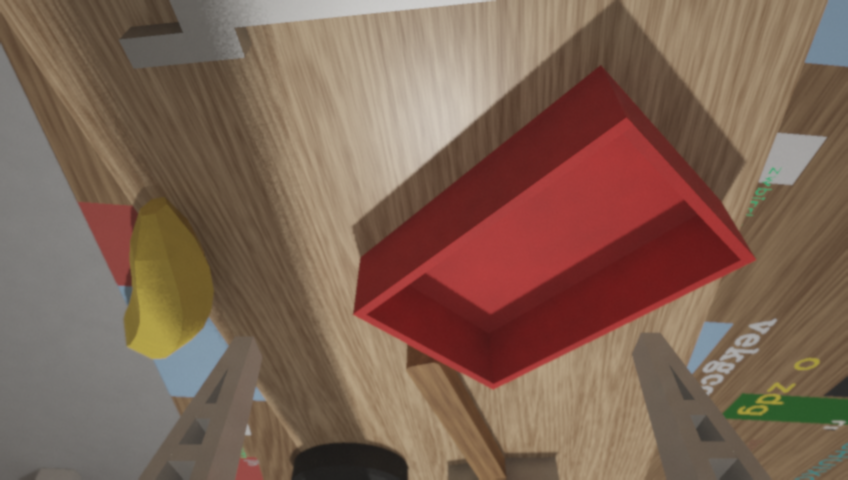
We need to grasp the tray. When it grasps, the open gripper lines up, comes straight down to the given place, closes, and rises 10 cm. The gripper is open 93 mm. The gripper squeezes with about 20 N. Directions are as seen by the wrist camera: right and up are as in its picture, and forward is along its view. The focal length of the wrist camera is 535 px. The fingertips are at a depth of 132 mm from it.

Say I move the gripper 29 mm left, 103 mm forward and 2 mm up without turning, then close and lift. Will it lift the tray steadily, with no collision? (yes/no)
yes

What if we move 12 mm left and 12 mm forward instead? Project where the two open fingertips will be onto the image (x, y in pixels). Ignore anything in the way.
(228, 336) and (573, 333)

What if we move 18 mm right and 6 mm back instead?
(327, 352) and (725, 348)
